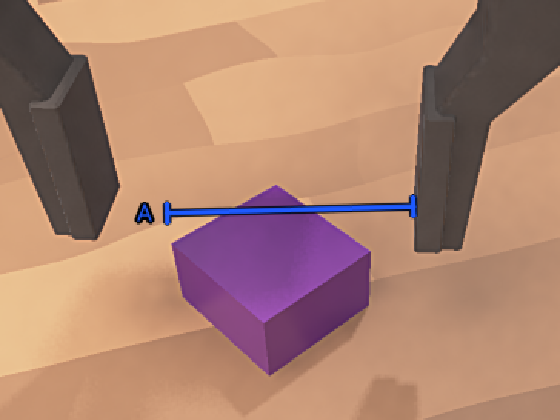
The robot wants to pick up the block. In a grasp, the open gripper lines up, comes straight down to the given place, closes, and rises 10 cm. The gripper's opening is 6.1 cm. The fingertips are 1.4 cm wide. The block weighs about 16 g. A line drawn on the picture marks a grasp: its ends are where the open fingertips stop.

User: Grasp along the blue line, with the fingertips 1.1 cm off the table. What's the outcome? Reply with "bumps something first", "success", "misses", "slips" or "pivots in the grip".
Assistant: slips
